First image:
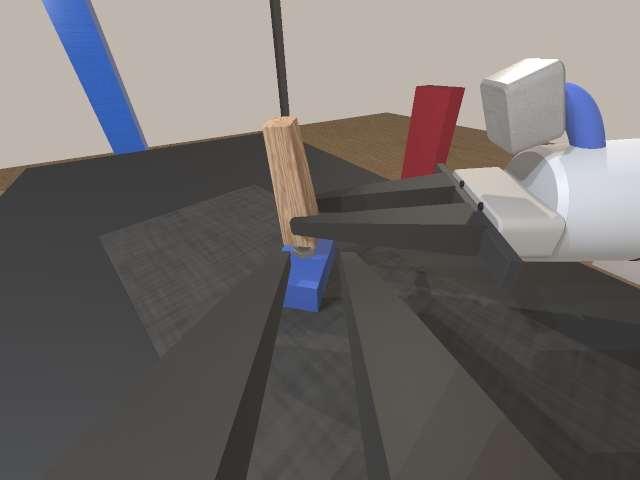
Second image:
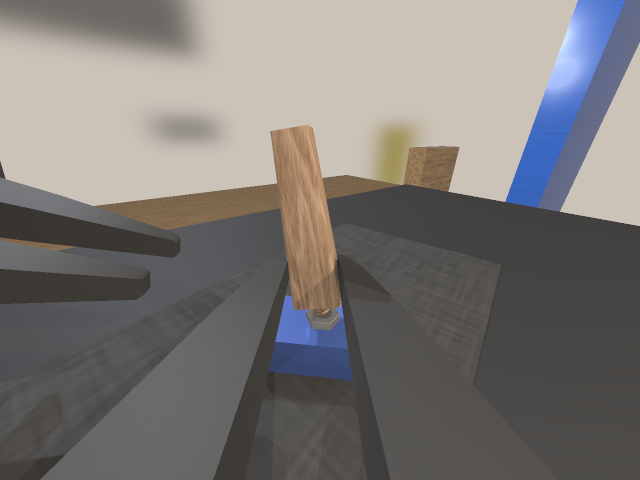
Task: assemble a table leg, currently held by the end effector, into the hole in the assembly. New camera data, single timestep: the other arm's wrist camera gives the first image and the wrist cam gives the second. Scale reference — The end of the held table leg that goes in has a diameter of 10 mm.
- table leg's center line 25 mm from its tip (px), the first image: [300, 220]
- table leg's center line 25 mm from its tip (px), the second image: [315, 271]
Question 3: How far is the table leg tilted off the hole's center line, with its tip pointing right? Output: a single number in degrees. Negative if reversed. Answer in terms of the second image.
9
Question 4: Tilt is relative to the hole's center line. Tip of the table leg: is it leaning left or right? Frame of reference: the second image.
Right.
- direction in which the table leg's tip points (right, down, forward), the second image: [0.14, 0.92, 0.37]
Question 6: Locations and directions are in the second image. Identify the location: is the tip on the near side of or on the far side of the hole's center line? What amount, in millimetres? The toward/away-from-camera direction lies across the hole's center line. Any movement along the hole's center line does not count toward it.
1 mm to the near side
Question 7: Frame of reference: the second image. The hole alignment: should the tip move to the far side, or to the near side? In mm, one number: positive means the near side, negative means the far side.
-1
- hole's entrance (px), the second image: [323, 312]
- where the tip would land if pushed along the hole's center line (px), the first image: [305, 247]
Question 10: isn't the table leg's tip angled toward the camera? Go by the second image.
yes
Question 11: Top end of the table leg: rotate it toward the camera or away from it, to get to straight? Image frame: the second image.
Toward
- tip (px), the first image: [305, 244]
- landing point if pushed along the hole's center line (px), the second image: [321, 313]
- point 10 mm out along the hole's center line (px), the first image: [303, 236]
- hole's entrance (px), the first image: [304, 246]
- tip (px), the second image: [321, 309]
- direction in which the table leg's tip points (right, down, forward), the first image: [0.11, 0.72, 0.69]
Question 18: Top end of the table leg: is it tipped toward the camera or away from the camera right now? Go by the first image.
toward
